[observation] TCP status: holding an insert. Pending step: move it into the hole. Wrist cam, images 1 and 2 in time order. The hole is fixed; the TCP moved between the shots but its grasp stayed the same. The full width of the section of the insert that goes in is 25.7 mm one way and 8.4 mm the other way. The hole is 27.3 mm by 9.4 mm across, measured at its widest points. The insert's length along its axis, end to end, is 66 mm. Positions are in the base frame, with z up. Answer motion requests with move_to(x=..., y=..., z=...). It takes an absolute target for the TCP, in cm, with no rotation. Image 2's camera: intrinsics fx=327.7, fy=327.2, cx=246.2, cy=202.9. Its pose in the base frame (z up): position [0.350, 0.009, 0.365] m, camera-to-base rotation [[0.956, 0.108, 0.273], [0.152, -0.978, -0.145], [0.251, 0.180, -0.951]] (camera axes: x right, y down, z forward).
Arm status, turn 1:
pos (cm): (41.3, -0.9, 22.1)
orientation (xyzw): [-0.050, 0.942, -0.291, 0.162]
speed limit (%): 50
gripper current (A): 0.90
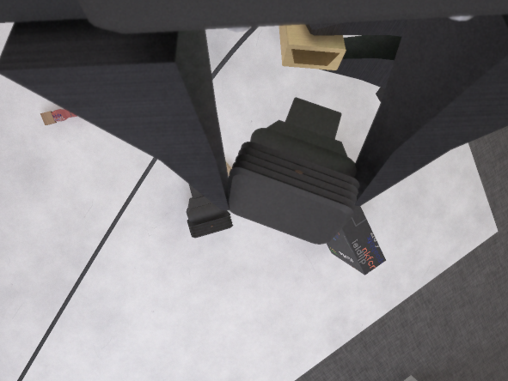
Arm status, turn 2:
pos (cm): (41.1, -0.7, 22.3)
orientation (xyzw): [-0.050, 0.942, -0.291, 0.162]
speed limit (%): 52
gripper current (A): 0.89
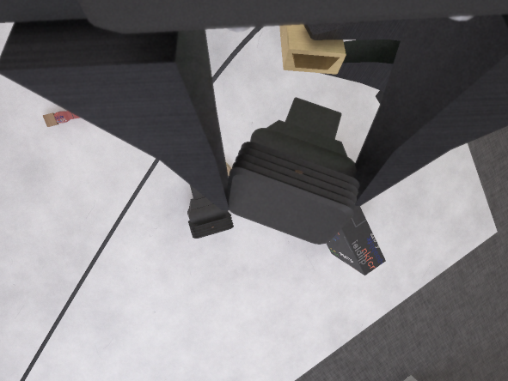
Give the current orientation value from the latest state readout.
[-0.050, 0.942, -0.291, 0.162]
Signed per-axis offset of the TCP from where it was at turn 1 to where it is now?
(-0.2, 0.2, 0.2)
